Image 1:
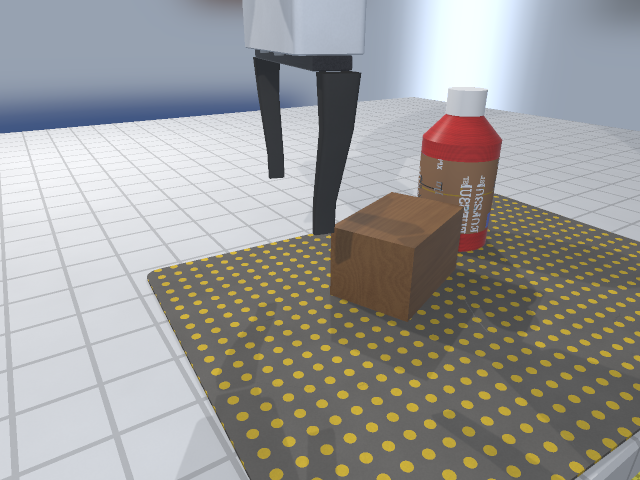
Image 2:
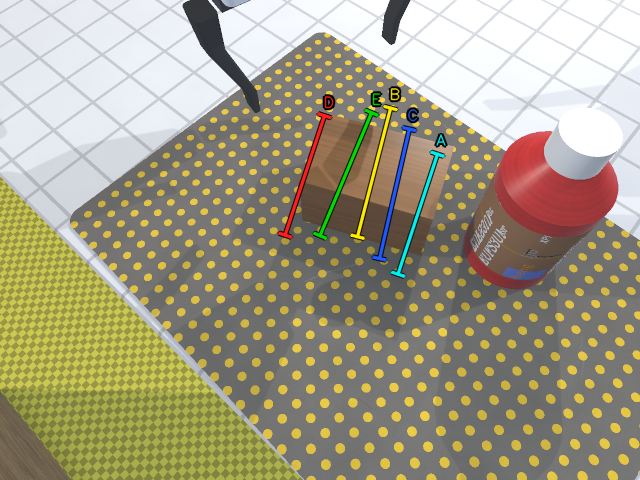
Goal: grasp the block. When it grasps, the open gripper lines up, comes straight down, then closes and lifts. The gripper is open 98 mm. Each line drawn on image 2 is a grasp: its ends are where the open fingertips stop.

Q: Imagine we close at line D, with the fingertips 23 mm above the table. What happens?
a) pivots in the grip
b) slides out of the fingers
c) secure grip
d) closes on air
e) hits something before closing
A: b
